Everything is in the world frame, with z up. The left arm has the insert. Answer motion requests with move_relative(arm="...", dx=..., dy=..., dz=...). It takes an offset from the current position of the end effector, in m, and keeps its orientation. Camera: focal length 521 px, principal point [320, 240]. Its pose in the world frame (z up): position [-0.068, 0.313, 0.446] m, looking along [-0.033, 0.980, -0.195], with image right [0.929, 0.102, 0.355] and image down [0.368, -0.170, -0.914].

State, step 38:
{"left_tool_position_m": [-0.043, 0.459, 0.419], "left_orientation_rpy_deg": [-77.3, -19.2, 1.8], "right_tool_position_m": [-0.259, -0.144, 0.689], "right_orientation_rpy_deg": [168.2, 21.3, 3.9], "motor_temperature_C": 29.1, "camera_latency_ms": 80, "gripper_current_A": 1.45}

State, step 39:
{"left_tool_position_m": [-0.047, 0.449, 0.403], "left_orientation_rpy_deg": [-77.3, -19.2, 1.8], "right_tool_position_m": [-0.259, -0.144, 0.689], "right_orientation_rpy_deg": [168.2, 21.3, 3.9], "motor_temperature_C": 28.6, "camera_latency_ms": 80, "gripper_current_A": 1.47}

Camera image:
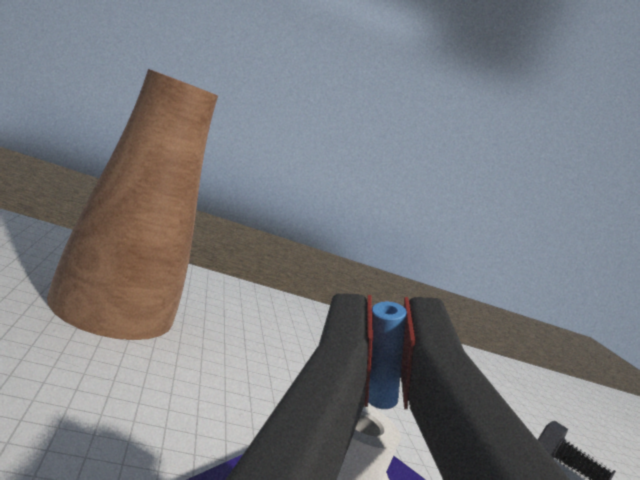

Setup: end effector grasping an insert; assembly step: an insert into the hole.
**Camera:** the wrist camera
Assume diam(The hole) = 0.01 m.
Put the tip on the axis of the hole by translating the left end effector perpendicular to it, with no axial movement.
move_relative(arm="left", dx=-0.002, dy=-0.003, dz=0.000)
